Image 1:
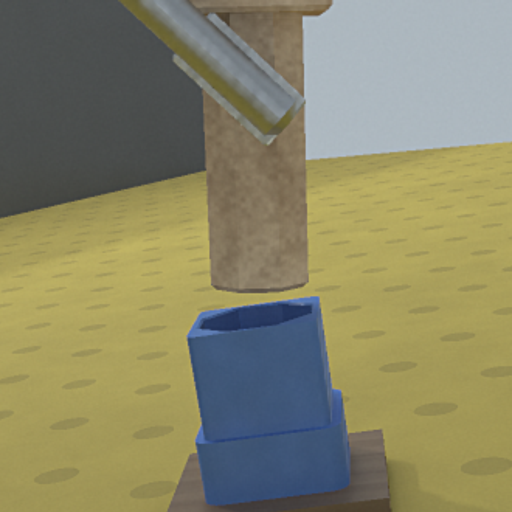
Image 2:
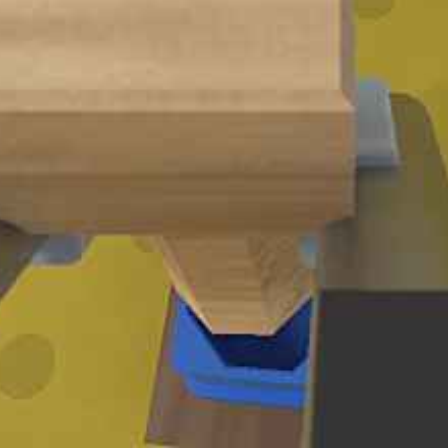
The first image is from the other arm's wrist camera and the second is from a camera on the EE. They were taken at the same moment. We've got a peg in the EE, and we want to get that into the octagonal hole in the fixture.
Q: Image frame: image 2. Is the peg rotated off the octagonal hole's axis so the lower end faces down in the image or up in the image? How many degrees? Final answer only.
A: Down, 7°

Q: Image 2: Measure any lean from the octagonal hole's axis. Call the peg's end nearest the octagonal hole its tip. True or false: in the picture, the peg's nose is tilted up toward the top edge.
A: False

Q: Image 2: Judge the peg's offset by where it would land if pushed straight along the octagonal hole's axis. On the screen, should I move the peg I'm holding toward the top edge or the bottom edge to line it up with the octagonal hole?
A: bottom

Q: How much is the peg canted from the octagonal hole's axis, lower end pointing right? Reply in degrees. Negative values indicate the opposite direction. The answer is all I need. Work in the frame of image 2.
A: -1

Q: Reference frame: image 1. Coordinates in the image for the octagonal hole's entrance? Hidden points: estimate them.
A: (255, 315)

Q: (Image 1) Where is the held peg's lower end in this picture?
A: (259, 285)

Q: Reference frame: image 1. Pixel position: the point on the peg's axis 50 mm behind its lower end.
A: (252, 47)

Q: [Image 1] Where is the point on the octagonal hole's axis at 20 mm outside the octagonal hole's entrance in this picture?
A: (241, 224)

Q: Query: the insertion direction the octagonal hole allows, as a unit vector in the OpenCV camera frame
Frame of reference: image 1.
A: [0.14, 0.96, 0.24]

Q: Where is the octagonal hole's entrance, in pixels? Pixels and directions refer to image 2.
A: (268, 284)

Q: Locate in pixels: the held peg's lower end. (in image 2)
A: (248, 263)

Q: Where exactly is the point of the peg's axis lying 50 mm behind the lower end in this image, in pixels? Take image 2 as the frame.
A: (203, 111)

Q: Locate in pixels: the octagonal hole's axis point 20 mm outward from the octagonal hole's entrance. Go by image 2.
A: (255, 258)

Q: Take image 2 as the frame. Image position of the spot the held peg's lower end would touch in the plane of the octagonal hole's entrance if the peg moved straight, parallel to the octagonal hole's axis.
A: (252, 271)

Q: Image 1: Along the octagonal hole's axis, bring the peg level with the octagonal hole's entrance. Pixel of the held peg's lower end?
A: (264, 312)
